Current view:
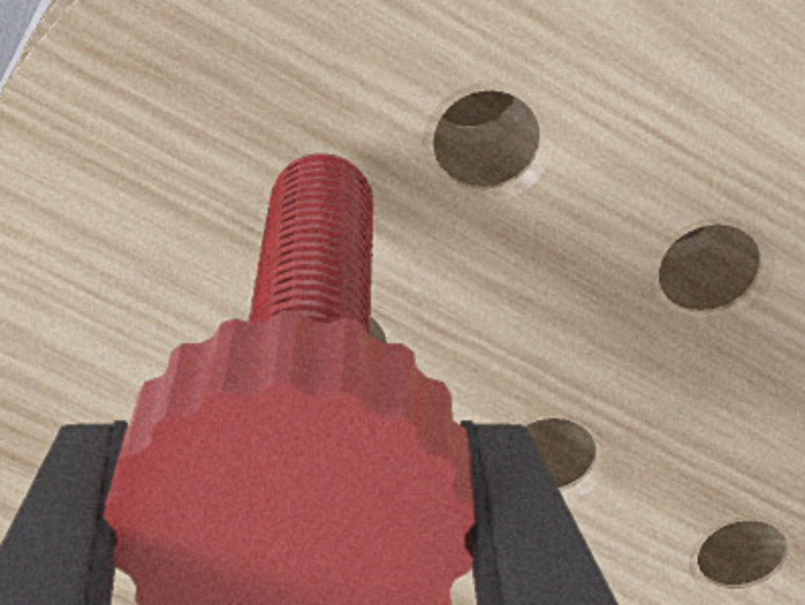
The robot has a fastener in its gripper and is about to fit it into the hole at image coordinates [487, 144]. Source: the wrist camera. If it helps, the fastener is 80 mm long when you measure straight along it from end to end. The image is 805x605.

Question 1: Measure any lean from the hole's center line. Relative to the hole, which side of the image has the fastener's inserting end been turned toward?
Right

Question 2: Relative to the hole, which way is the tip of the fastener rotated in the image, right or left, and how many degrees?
Right, 2.5 degrees

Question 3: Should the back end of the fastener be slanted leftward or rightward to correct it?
It should be slanted rightward.

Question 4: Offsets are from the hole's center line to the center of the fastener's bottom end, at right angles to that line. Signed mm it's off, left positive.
26.5 mm
